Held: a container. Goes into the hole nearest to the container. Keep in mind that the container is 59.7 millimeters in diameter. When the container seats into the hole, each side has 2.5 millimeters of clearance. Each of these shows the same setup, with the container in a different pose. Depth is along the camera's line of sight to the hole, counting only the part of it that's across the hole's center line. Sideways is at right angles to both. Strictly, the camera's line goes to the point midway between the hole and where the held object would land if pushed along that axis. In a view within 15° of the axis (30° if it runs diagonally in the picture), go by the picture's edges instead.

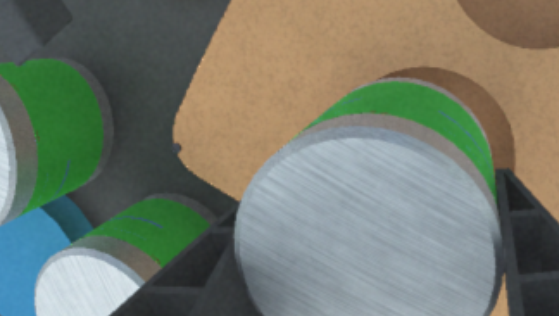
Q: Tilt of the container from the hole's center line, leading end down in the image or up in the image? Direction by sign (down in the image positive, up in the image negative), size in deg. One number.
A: -3
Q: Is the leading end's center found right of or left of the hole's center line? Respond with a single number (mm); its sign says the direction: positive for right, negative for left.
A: -7
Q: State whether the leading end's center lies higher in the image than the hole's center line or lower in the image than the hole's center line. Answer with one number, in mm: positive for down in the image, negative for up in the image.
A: 0
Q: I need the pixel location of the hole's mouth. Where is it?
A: (424, 158)

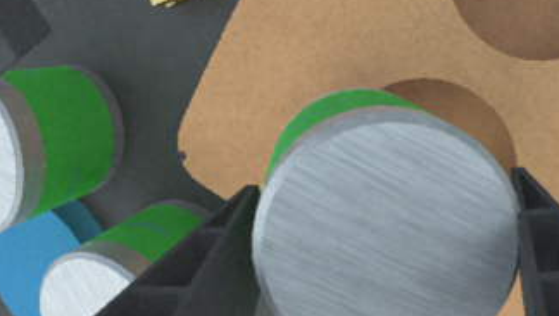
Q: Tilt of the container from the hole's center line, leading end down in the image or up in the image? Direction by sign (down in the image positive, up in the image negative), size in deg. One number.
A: 1
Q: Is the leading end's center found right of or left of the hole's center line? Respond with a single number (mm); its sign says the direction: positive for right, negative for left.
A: -21
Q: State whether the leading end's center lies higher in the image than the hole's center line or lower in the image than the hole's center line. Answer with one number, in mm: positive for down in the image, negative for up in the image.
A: -1
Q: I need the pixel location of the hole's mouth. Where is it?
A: (424, 170)

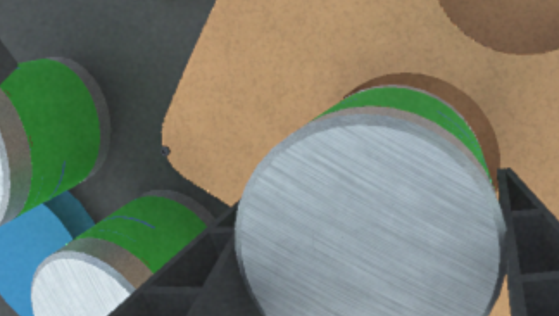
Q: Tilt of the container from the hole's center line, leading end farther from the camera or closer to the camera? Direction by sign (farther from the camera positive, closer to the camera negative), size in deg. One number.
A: 4
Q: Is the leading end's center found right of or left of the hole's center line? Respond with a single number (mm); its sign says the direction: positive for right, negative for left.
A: -3
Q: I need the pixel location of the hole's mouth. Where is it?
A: (407, 165)

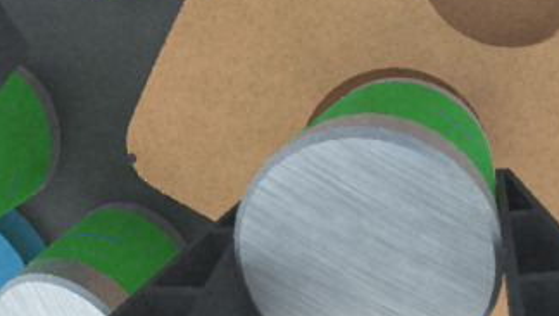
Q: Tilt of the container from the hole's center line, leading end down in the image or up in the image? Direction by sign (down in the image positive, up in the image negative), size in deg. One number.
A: -1
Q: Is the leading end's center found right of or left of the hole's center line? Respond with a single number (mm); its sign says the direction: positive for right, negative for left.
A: 2
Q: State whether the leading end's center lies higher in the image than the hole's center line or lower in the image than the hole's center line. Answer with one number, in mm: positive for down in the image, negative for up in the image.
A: 0
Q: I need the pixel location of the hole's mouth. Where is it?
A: (394, 163)

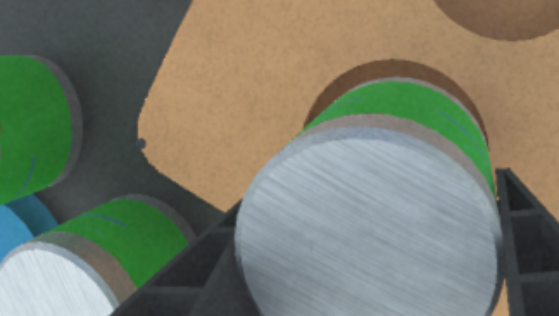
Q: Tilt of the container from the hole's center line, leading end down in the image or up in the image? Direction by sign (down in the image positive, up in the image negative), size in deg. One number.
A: -5
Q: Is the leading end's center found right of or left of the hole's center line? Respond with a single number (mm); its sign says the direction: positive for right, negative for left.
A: 2
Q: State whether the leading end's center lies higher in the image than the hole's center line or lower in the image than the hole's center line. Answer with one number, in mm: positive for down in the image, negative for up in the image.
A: 3
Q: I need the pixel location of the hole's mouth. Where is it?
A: (393, 155)

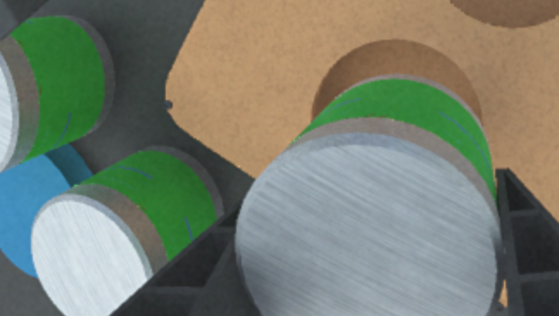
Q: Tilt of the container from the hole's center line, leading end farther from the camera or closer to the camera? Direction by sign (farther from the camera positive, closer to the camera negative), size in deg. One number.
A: -1
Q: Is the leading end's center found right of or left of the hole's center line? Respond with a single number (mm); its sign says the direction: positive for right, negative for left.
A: 7
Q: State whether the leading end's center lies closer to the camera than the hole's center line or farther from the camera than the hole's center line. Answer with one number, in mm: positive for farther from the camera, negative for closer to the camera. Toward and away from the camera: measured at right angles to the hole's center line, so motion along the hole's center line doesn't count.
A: 3
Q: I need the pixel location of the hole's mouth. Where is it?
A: (395, 126)
